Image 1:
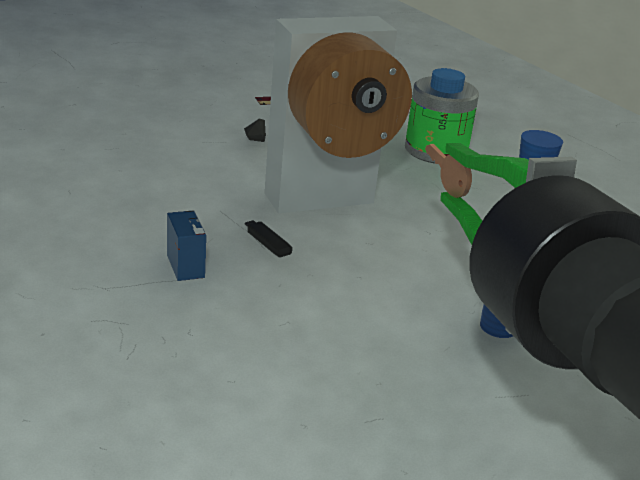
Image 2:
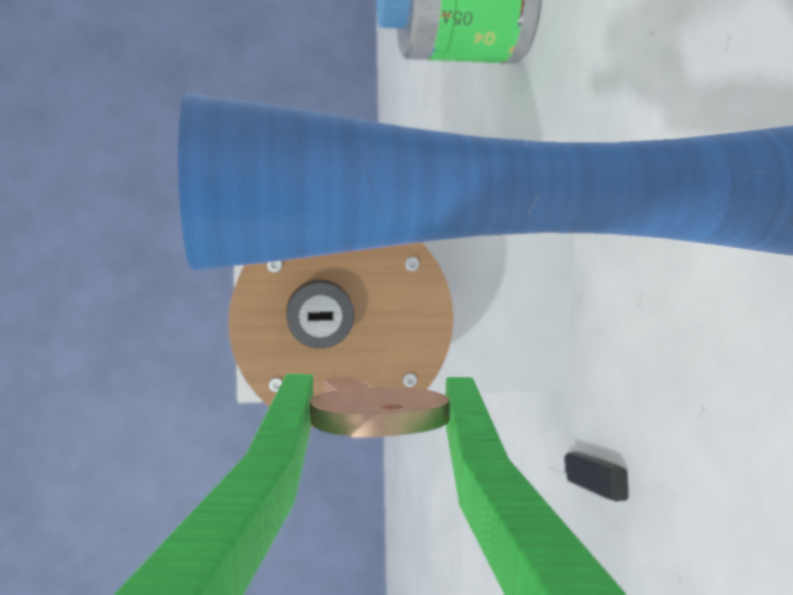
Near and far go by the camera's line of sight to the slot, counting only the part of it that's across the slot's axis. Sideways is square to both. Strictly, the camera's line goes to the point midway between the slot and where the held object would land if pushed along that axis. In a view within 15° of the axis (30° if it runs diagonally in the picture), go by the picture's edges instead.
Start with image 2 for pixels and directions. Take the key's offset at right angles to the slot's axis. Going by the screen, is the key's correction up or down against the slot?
The correction is down on the screen.
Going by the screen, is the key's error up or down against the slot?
The error is up on the screen.
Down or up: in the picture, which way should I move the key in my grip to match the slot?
down
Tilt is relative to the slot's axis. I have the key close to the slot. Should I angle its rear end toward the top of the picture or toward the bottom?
Bottom
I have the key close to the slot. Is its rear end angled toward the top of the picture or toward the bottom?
Top
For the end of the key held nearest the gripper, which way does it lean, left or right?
right
